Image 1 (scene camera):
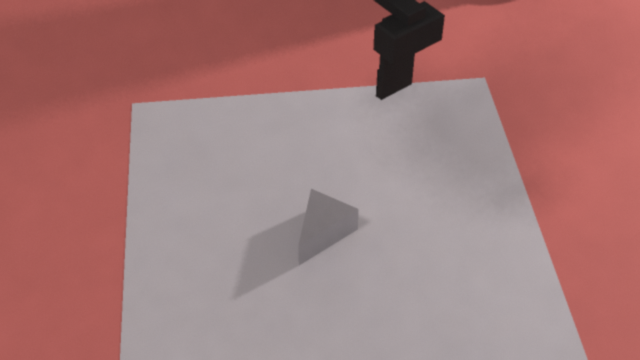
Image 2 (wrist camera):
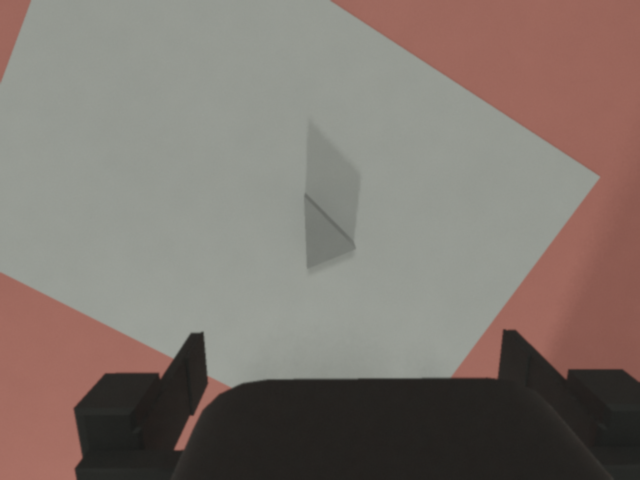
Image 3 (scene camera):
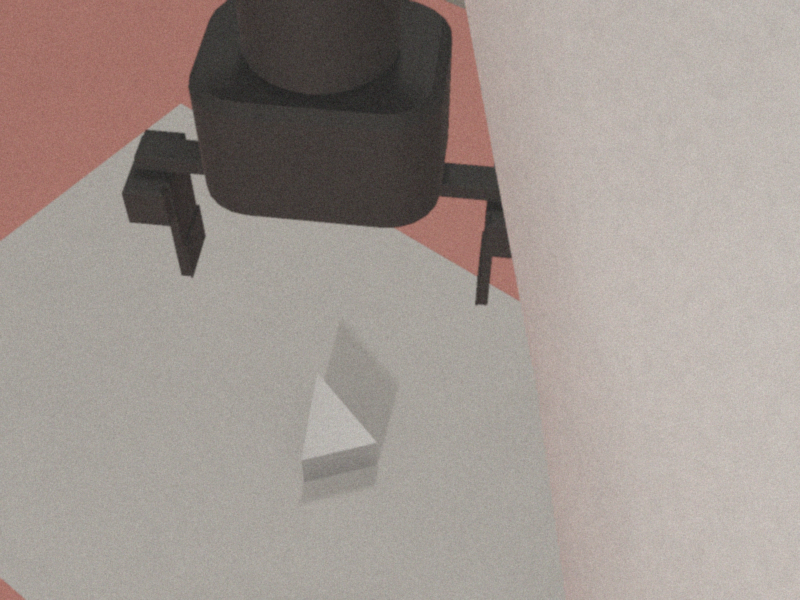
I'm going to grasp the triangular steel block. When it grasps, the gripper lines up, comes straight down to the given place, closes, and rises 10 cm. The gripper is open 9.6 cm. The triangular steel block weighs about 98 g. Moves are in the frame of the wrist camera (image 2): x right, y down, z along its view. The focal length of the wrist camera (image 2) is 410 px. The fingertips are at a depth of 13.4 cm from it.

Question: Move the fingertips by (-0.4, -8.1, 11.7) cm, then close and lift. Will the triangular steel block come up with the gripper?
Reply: No

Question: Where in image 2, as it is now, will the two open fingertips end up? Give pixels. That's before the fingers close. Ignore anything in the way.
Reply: (252, 170) and (409, 169)
